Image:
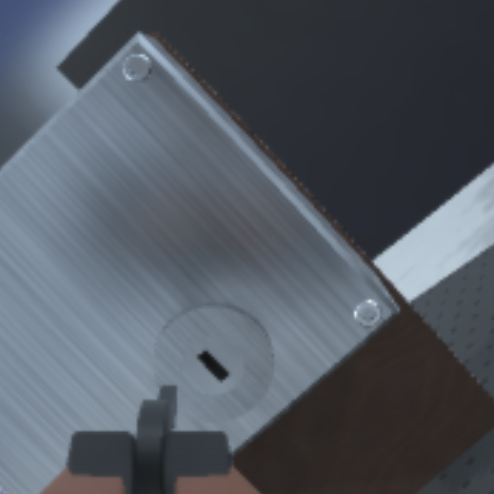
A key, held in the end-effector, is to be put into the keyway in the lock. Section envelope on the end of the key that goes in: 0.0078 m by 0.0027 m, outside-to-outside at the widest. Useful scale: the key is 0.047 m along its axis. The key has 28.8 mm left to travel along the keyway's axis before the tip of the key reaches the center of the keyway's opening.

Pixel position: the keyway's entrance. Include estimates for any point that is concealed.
[213, 365]

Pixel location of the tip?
[170, 401]

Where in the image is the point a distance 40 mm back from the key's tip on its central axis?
[152, 468]

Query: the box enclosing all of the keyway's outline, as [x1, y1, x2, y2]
[196, 348, 230, 382]

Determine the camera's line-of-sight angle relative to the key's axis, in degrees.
15°

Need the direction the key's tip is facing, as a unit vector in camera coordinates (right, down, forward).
[0.09, -0.09, 0.99]

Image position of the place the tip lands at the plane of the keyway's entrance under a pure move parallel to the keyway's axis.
[179, 356]

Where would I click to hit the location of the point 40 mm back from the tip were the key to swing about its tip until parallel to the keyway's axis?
[151, 491]

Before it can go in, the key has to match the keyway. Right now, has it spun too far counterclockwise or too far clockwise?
clockwise

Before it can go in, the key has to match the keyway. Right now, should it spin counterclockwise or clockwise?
counterclockwise

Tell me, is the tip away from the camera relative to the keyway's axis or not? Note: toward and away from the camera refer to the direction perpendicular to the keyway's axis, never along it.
no

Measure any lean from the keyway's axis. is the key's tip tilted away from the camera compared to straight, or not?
yes

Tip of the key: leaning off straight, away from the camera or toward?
Away

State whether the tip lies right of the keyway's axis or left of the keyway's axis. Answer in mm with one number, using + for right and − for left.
-7.7
